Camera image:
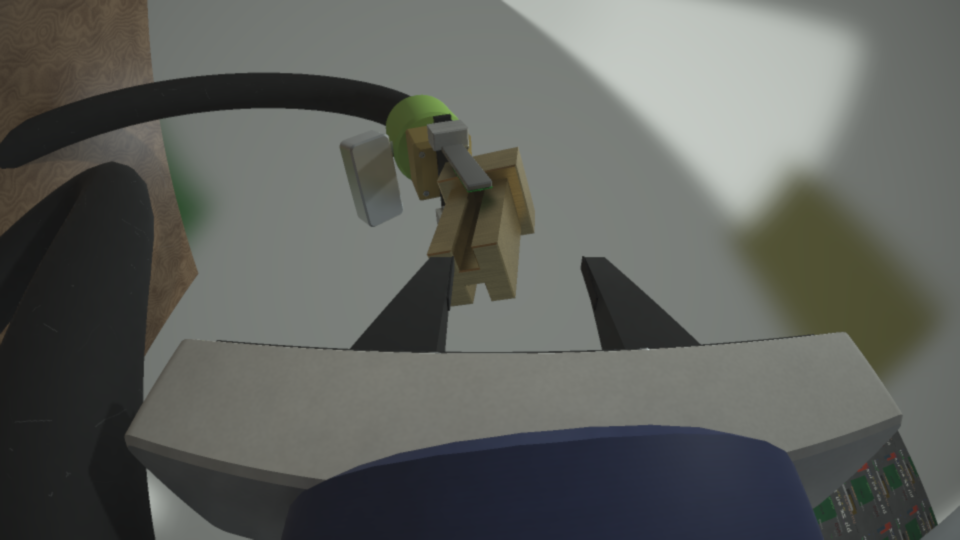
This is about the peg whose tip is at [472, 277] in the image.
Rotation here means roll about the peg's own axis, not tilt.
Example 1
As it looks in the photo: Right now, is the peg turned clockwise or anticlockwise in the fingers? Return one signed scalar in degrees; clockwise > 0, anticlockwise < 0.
-15
